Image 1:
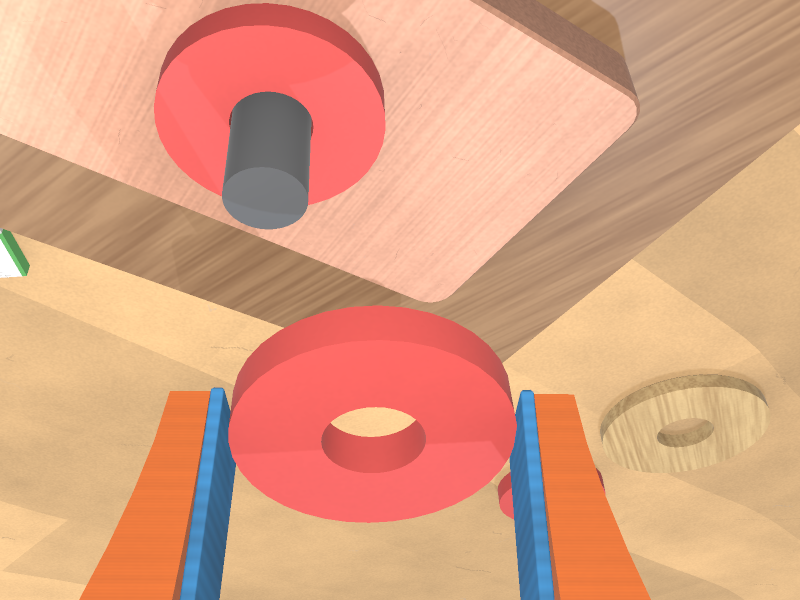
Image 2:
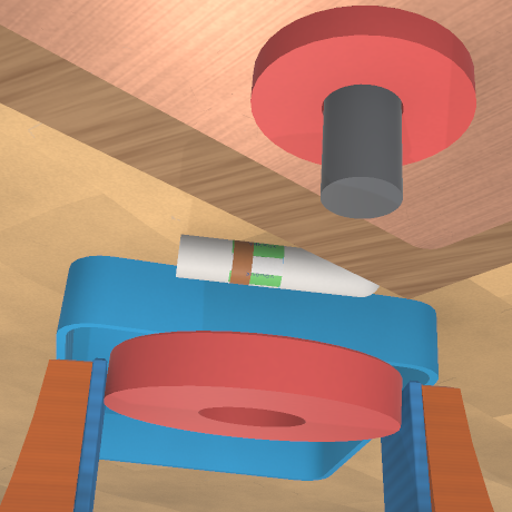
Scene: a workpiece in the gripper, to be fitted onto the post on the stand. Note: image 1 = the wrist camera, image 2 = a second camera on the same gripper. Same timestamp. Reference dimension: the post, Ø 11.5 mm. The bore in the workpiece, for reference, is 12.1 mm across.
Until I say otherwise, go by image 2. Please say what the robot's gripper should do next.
Tilt the workpiece's rear end 8 degrees toward the viewer, pivoting on its leading end. Shift the workpiece 12.3 mm to the right and 9.2 mm away from the viewer. Then push it straight on.

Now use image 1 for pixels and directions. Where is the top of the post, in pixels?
(265,199)

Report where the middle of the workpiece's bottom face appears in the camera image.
(372,405)

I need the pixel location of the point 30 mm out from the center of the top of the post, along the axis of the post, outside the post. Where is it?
(249,384)

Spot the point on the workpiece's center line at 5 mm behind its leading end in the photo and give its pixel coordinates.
(373,437)

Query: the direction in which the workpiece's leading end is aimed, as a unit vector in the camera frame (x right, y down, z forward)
[-0.05, -0.68, 0.73]

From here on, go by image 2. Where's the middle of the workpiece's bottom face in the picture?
(256,368)

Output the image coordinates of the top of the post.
(361,198)

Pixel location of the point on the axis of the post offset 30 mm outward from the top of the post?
(359,409)

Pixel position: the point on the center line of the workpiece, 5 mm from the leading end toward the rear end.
(252,412)

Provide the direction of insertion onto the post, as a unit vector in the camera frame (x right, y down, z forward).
[0.05, -0.86, 0.51]

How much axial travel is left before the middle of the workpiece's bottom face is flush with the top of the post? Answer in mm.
28.7 mm

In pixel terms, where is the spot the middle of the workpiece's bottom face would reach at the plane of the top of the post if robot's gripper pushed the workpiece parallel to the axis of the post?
(271,159)

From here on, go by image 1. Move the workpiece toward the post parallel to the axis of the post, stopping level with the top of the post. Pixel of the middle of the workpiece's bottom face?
(368,233)

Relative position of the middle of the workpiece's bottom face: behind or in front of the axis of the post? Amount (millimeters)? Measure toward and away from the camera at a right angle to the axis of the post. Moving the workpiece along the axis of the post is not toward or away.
behind, 5.7 mm

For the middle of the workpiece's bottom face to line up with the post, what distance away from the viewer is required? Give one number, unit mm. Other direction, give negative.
-5.7
